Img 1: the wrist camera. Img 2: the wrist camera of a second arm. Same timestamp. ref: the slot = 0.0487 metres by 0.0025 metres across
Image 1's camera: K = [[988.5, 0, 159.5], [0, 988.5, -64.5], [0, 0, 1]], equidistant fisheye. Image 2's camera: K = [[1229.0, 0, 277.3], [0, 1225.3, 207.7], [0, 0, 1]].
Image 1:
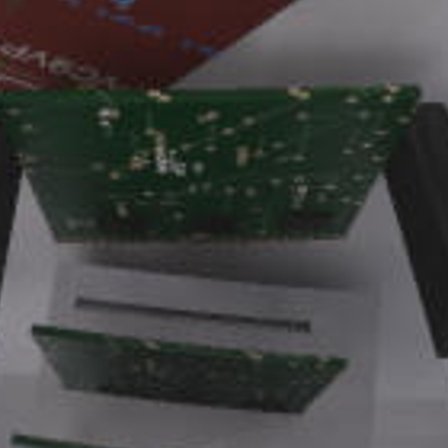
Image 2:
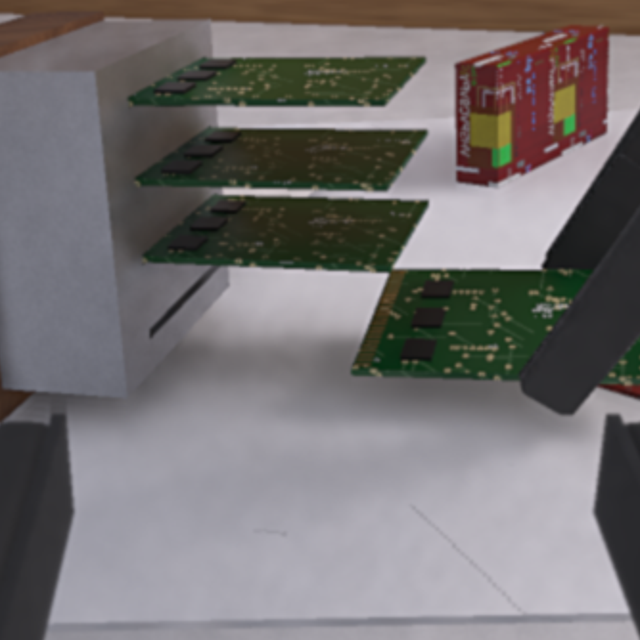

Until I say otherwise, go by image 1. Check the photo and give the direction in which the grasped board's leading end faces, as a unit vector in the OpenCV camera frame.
[0.02, 0.54, 0.84]
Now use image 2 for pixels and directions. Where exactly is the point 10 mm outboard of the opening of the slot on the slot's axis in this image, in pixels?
(227, 297)
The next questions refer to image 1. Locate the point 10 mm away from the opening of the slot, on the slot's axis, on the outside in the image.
(194, 306)
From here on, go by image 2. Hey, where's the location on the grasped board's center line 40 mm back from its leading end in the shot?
(550, 321)
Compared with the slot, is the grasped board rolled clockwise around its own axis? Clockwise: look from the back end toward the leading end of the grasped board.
No
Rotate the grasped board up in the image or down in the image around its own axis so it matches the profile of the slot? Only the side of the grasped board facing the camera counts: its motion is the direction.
Up
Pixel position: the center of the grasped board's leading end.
(372, 318)
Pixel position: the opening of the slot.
(188, 295)
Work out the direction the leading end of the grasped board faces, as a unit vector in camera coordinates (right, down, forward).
[-0.96, 0.01, 0.29]
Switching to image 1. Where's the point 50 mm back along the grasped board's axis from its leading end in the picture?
(207, 129)
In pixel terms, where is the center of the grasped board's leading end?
(200, 239)
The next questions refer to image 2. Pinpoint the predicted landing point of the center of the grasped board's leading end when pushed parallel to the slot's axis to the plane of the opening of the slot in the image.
(189, 308)
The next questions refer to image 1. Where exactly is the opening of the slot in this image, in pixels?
(192, 317)
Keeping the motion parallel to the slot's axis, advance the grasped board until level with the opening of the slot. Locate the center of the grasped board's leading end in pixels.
(193, 301)
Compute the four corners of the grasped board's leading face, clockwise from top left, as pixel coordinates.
(59, 234), (340, 230), (340, 239), (58, 243)
